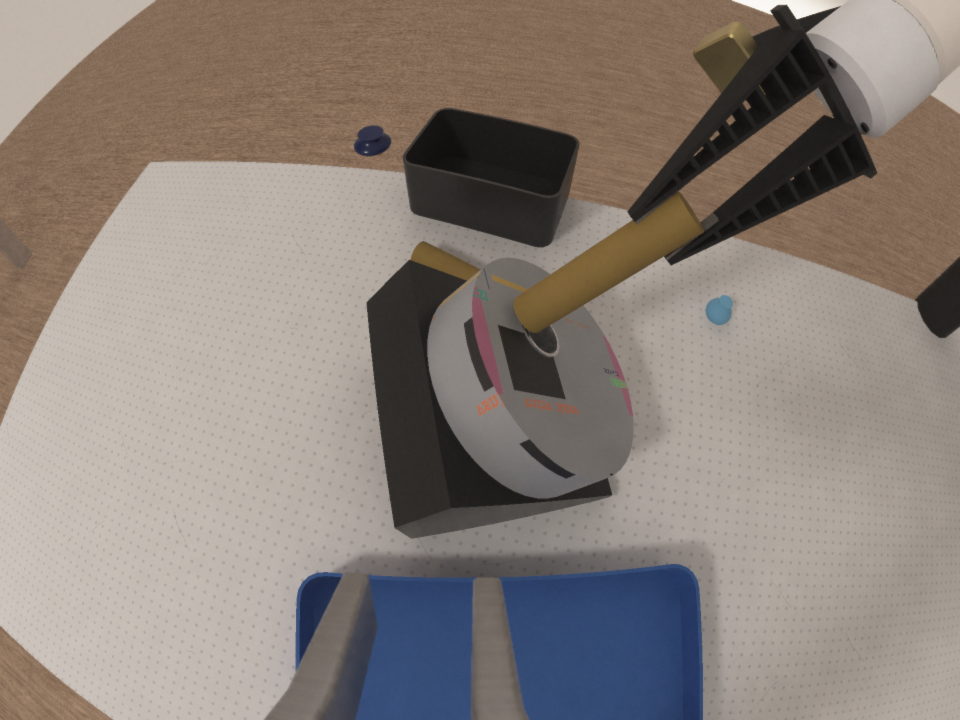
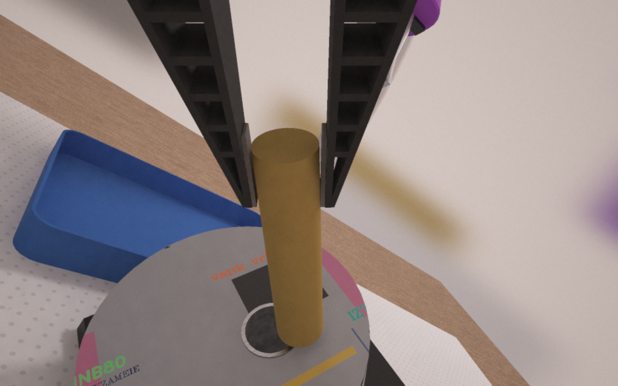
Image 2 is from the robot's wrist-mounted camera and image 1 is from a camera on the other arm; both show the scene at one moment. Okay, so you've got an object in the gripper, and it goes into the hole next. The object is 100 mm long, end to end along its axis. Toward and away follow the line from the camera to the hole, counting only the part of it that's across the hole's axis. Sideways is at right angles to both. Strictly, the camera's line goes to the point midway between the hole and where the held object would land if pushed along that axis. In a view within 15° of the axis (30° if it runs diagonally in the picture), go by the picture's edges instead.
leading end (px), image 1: [527, 314]
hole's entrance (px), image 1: [541, 332]
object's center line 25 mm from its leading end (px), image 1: [564, 291]
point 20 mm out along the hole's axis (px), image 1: [569, 314]
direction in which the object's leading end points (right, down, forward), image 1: [-0.69, 0.42, 0.59]
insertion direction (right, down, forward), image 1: [-0.67, 0.44, 0.60]
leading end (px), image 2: [300, 326]
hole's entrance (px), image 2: [271, 328]
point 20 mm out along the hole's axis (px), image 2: [268, 302]
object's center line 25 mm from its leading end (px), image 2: [297, 293]
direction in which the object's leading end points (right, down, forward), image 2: [0.03, 0.80, 0.61]
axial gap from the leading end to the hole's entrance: 2 mm
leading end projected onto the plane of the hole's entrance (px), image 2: [300, 328]
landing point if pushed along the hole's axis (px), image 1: [524, 316]

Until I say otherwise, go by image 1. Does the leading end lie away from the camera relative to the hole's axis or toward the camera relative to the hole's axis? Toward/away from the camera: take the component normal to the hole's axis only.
toward

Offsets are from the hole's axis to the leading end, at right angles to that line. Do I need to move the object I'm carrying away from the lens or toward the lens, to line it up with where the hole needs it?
I need to move it away from the lens.

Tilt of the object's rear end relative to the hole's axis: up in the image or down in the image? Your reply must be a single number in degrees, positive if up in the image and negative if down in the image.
-1.7

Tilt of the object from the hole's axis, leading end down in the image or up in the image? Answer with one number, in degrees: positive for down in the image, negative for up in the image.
-1.7

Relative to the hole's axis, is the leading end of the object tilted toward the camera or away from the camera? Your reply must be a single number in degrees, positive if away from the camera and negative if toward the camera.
-0.6
